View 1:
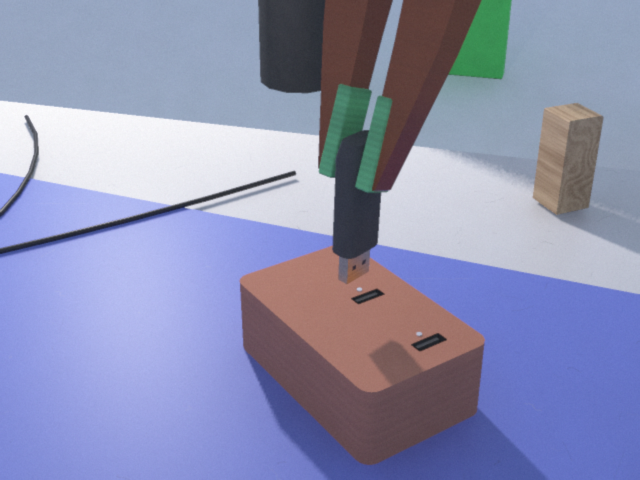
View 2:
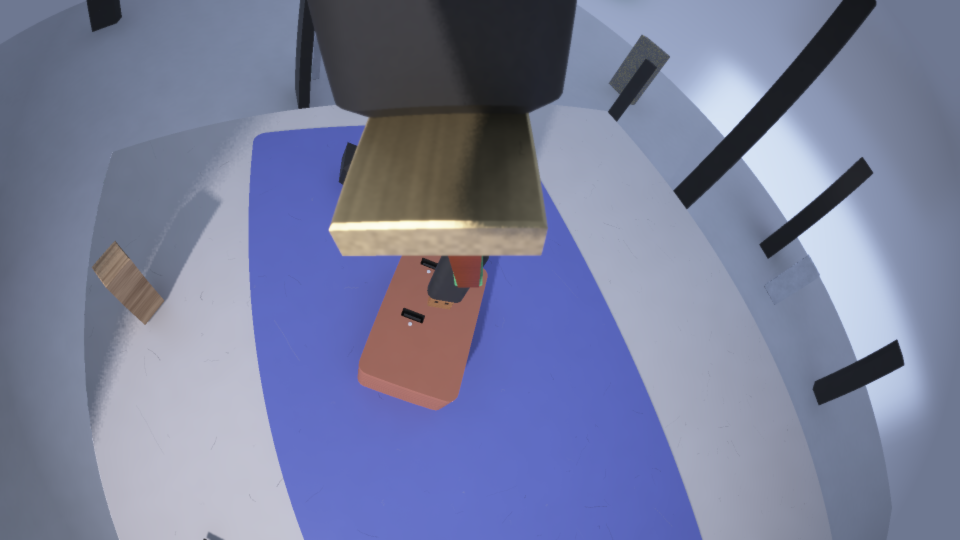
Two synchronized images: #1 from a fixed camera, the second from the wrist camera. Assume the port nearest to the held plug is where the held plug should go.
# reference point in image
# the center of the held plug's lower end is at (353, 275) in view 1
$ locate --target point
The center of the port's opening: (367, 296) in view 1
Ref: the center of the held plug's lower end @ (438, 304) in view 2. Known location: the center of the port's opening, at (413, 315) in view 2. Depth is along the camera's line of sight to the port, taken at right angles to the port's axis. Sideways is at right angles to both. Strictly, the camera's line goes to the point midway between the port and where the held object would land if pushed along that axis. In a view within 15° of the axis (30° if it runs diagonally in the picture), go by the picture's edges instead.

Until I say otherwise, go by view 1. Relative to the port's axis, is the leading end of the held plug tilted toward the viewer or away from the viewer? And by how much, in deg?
2.2° away

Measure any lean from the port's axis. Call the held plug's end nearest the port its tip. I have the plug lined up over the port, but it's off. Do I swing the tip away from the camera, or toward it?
Toward the camera.

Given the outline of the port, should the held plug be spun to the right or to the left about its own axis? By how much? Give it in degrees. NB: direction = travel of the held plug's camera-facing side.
12.8° left

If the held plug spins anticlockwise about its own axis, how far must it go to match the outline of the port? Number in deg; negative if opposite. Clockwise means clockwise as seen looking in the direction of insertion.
-12.8

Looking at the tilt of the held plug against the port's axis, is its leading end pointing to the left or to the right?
Left

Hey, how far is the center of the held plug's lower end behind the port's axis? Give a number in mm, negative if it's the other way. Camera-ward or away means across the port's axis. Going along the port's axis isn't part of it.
-10

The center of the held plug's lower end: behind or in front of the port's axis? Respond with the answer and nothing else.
In front

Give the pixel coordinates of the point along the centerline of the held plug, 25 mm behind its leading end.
(356, 215)

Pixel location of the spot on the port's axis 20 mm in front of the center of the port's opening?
(369, 249)

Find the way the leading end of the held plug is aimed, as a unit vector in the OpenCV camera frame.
[-0.03, 0.85, 0.52]

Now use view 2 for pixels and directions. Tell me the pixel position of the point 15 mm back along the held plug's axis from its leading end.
(446, 289)

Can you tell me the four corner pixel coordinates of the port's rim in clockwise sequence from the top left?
(403, 307), (425, 315), (422, 323), (400, 315)

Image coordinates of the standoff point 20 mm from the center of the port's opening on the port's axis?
(420, 299)

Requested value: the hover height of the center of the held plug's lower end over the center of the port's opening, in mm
15

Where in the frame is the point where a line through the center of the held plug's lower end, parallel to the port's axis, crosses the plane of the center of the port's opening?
(432, 315)

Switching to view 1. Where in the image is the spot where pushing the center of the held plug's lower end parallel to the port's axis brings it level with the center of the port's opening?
(352, 310)
